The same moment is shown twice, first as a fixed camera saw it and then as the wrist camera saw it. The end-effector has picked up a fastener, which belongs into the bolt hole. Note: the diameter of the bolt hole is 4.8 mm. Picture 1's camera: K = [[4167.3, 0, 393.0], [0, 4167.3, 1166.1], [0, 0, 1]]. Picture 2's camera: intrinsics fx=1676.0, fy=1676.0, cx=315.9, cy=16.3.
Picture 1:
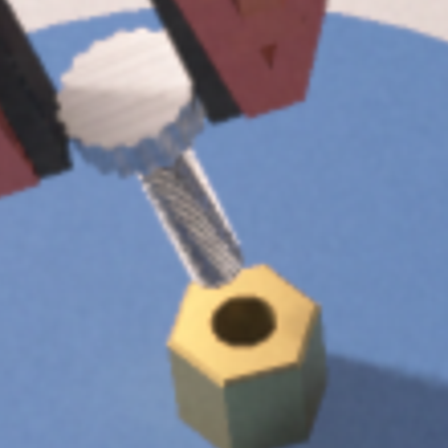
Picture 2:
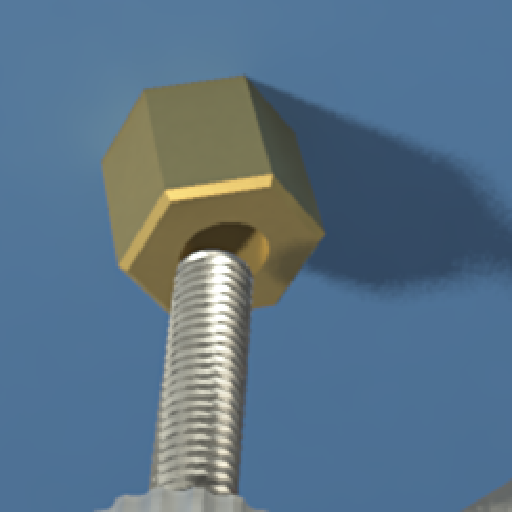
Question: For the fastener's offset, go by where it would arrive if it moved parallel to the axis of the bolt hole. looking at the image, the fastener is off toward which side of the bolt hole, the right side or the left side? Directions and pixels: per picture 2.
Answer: the left side
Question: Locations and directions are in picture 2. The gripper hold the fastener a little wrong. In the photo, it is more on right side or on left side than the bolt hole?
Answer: Left side
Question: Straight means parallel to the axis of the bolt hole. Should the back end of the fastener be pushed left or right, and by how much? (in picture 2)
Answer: Right, 12.9°
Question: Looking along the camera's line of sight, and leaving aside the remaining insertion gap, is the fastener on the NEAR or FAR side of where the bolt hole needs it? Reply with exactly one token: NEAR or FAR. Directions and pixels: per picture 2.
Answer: NEAR
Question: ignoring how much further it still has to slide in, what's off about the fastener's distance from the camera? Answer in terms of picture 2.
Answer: it's too close
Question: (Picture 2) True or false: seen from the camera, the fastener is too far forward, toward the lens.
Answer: True
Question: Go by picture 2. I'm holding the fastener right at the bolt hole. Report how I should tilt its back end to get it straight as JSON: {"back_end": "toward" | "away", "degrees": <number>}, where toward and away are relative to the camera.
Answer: {"back_end": "away", "degrees": 2.5}
